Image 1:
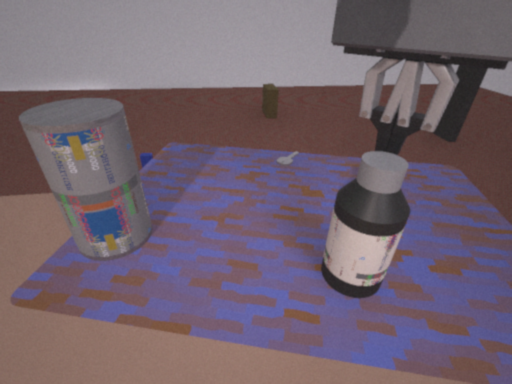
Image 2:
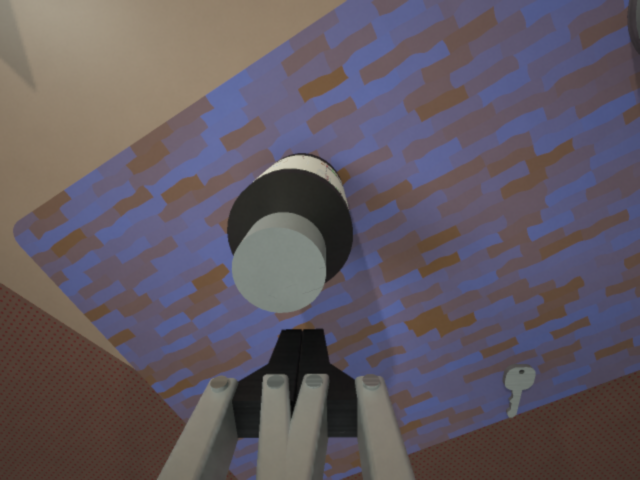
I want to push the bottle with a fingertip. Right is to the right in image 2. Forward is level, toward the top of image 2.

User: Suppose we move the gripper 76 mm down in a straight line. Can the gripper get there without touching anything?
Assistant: No.
